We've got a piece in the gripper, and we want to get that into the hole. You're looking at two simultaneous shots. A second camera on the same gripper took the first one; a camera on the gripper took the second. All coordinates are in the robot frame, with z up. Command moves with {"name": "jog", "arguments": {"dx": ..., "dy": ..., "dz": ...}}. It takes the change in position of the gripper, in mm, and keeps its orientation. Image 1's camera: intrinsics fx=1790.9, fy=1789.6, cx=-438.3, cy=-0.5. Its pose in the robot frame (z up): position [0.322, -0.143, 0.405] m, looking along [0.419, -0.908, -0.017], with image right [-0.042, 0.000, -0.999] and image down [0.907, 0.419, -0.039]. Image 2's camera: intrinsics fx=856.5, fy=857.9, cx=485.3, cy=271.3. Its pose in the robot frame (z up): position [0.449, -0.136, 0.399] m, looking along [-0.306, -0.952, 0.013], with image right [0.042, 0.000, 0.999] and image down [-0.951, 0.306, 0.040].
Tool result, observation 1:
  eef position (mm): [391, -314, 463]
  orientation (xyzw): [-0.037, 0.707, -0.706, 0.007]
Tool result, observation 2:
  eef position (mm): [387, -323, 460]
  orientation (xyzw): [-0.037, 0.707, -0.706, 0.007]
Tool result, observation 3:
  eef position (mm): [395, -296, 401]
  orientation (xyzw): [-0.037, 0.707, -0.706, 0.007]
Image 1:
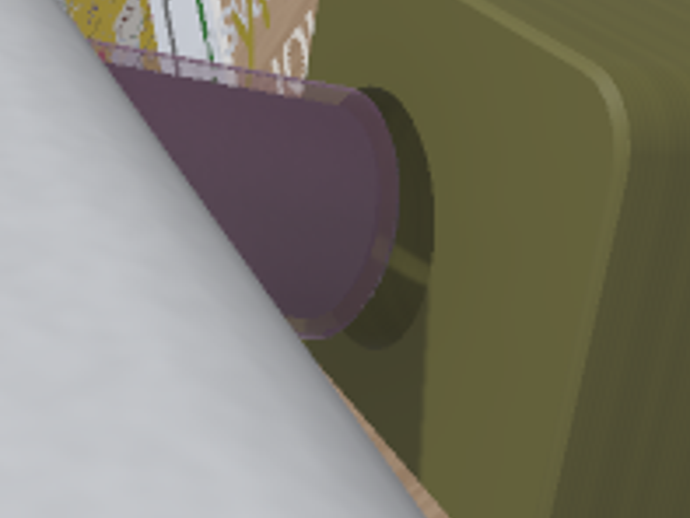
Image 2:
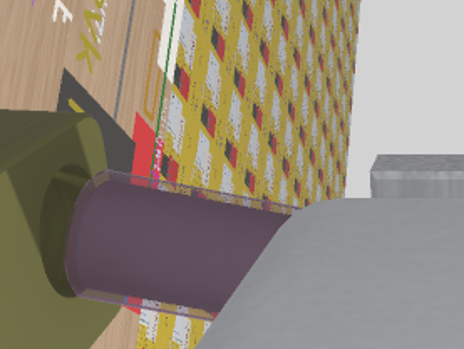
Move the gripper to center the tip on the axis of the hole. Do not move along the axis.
{"name": "jog", "arguments": {"dx": 0, "dy": 0, "dz": 0}}
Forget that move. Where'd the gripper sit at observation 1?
[391, -314, 463]
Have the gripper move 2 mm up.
{"name": "jog", "arguments": {"dx": 0, "dy": 0, "dz": 2}}
